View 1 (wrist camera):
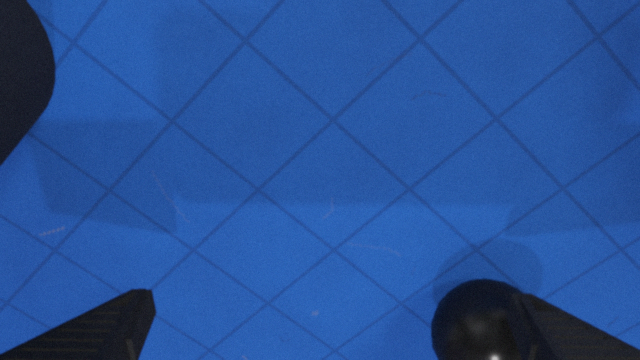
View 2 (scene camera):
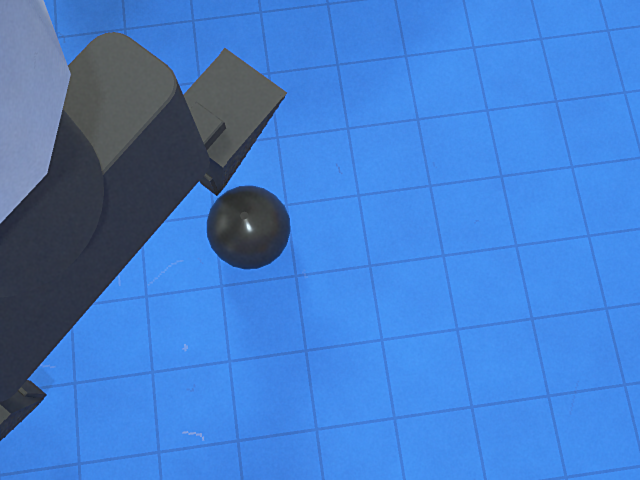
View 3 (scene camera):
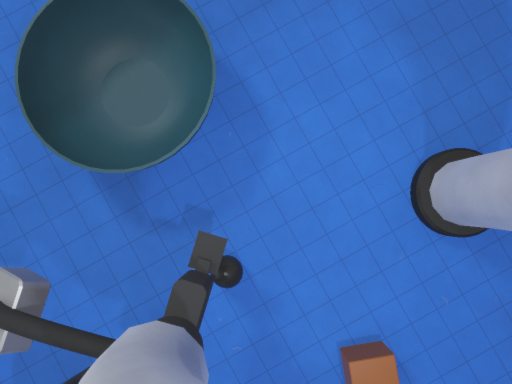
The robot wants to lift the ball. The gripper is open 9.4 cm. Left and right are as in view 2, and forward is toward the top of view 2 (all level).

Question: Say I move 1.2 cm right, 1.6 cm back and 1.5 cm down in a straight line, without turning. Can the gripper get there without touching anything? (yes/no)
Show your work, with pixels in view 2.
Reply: Path of the gripper's tip: [126, 285] to [165, 333]
Height above the table: 2.4 cm to 1.0 cm
After 0.1 cm, a finger hits the ball at [219, 198].
Answer: no
